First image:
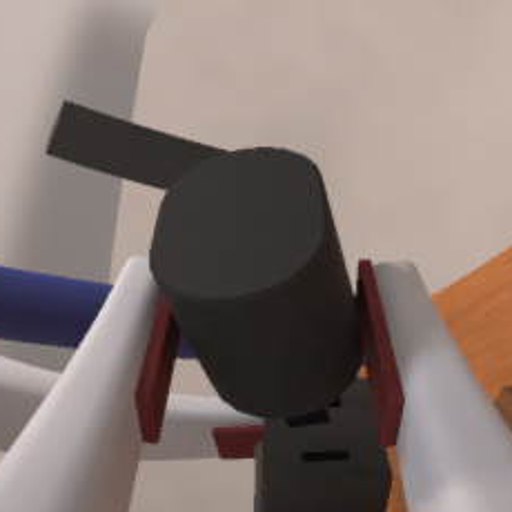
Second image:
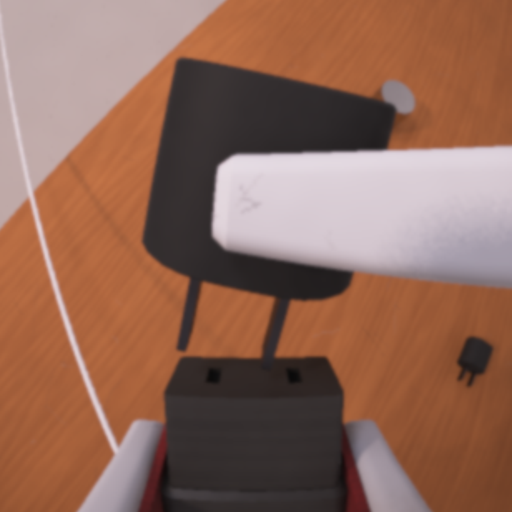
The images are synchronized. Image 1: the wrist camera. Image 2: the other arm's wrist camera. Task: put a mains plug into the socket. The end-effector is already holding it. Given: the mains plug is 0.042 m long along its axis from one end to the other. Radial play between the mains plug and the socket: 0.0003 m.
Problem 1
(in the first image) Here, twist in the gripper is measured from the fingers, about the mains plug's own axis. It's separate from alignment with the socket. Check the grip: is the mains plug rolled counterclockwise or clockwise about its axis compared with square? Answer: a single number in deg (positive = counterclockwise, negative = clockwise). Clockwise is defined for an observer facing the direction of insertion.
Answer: 2
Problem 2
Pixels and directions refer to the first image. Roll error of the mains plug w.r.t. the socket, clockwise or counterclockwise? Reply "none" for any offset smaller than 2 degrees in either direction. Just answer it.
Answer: none
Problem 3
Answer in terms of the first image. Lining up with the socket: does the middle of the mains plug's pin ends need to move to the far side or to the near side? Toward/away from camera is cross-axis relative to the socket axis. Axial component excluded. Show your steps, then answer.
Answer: The first image: tip at (307, 391), socket at (322, 428)
The second image: tip at (224, 351), socket at (254, 375)
Let g be the gap along the axis, d the offset away from the first image's camera, and s the offset to the right in the first image
s ≈ -2.6 mm
In the first image it looks 6.4 mm out along the axis: 0.68 g + 0.73 d + 0.01 s = 6.4
In the second image it looks -4.4 mm across the axis (right is positive): -0.99 d + 0.1 s = -4.4
Solving: g = 5.0 mm, d = 4.2 mm
Answer: Near side
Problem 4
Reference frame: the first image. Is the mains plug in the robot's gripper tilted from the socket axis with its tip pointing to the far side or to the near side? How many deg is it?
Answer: Far side, 14 degrees
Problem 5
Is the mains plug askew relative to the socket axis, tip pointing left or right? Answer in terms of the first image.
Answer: Right
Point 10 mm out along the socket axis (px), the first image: (325, 387)
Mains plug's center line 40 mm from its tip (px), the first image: (241, 222)
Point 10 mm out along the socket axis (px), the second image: (253, 317)
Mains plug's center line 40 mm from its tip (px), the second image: (284, 92)
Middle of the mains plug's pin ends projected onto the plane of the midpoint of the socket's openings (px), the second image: (225, 380)
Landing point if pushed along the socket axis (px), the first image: (306, 411)
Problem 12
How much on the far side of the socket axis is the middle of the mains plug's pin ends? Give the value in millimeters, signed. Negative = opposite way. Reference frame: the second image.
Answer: -2.0
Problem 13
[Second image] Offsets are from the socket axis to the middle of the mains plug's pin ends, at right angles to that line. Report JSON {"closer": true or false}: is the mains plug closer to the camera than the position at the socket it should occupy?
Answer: {"closer": true}
